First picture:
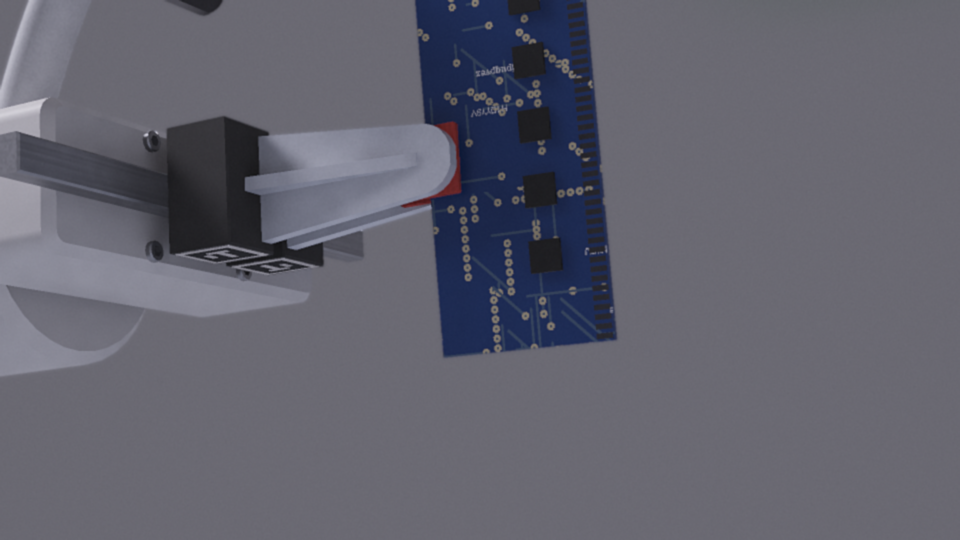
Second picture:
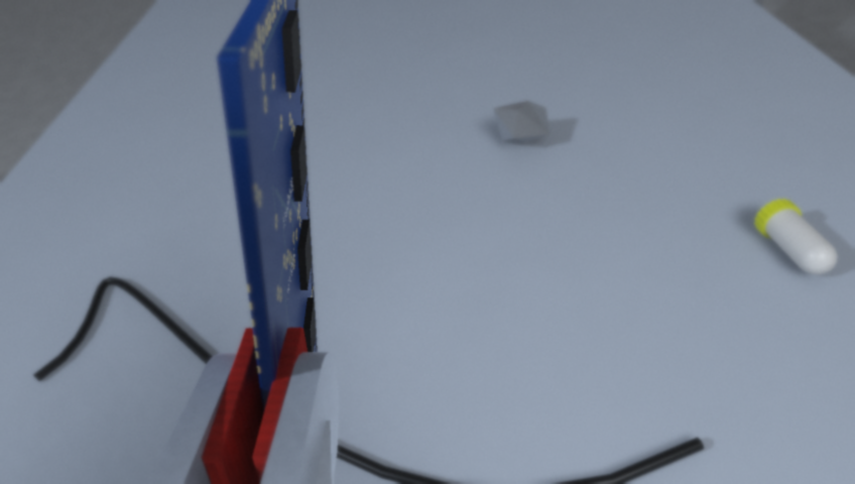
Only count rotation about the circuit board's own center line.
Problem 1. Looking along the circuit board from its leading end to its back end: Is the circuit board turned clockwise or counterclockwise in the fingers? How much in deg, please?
4° counterclockwise
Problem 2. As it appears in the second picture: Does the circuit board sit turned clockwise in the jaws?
Yes
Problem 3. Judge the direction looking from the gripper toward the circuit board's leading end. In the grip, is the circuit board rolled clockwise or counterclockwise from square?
Clockwise
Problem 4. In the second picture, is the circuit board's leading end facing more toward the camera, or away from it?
Away
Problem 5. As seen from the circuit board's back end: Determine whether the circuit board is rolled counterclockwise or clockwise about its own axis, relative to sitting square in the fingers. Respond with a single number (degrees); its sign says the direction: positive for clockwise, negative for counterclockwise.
4
